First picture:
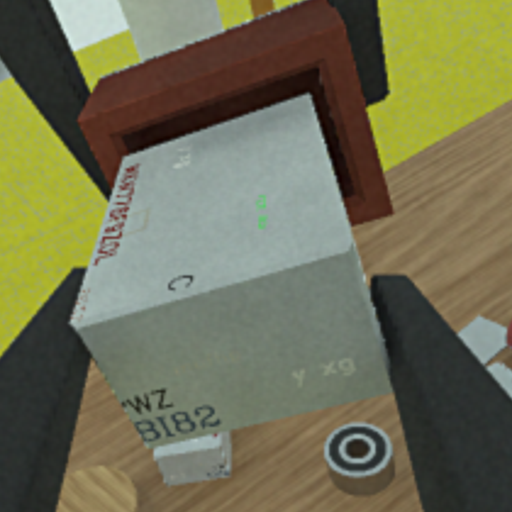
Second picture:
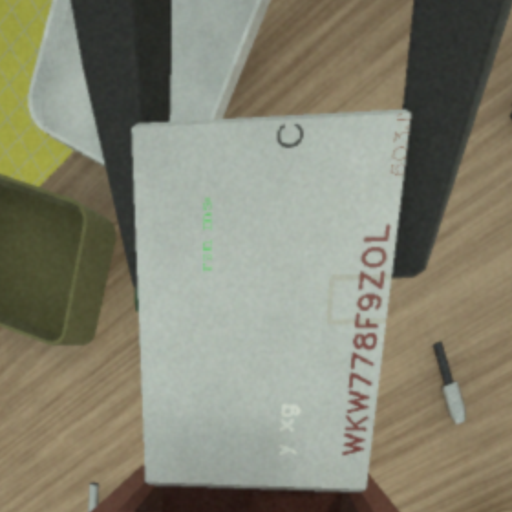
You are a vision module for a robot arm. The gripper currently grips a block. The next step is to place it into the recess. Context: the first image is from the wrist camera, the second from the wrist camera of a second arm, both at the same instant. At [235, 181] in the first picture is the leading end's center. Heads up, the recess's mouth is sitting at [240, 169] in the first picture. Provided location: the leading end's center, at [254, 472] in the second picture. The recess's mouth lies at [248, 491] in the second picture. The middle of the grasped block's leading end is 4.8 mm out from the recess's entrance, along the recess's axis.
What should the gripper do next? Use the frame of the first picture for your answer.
It's lined up and straight, so guide it straight in.
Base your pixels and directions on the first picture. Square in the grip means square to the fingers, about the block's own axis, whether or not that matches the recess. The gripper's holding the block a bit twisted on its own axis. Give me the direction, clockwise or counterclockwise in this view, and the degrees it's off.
Counterclockwise, 21°
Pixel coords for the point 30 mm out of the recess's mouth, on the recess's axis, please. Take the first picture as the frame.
[242, 232]
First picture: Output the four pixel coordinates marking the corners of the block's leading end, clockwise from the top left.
[129, 157], [306, 96], [339, 204], [175, 254]
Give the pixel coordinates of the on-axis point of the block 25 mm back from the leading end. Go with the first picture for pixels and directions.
[236, 235]
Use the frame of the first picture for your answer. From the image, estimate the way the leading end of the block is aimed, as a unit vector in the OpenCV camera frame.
[0.05, -0.53, 0.84]
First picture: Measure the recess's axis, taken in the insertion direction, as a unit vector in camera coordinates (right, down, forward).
[0.05, -0.53, 0.84]
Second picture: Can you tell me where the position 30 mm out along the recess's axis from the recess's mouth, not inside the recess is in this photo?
[252, 359]
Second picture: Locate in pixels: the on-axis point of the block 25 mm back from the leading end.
[258, 361]
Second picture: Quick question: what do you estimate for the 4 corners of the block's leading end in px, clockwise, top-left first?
[174, 457], [340, 461], [360, 492], [150, 484]
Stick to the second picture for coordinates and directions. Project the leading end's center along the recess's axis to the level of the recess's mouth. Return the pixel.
[253, 491]
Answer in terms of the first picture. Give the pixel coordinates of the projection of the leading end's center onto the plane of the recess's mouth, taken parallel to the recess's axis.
[235, 172]
